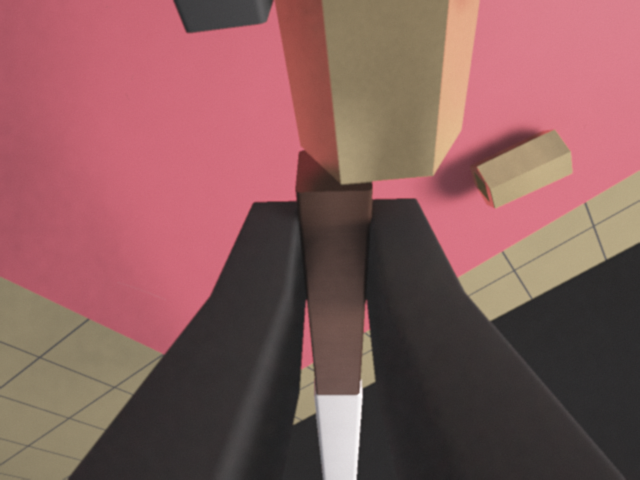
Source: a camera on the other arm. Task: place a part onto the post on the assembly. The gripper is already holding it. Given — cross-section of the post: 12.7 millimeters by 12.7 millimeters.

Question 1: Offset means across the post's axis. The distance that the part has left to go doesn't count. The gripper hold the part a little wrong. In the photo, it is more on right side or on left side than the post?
Right side
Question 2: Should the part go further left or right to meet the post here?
left
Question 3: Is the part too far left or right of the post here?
right
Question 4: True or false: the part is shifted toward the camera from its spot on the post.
False
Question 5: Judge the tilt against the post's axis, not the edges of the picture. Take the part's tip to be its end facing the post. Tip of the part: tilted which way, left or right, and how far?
4.5° to the right
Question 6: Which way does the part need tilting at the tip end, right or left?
Left
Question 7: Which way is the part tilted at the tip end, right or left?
Right
